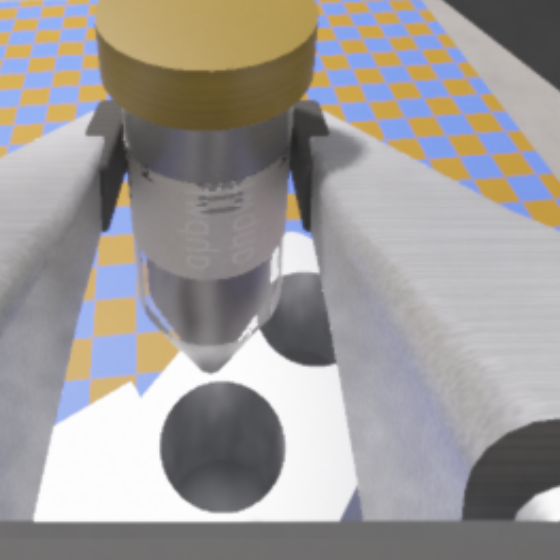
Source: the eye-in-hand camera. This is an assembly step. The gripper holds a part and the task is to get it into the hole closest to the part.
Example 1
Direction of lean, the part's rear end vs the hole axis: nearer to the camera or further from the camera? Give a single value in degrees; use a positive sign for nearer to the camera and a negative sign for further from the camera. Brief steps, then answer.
Bottom at (210, 358)
50 mm back along its center line: (208, 177)
If it were straight, that would be at (209, 178)
The difference has a component of 0.7 px further from the camera
At about 4.21 px/mm, that's 0.7 / 4.21 = 0.2 mm
Its rear end leans asin(0.2 / 50) = 0° that way
Answer: 0
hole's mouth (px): (222, 441)
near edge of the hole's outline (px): (222, 514)
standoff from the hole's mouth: 31.7 mm
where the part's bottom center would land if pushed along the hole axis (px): (210, 443)
